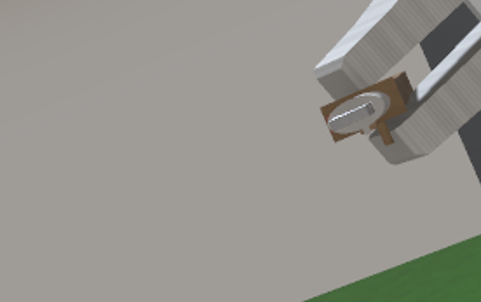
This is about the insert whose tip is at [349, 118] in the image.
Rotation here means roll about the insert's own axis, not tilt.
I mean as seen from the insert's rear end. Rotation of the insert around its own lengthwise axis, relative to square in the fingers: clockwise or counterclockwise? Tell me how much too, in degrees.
counterclockwise, 16°
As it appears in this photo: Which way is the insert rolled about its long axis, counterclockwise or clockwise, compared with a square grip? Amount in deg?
clockwise, 16°
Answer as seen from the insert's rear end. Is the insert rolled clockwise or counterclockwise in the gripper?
counterclockwise
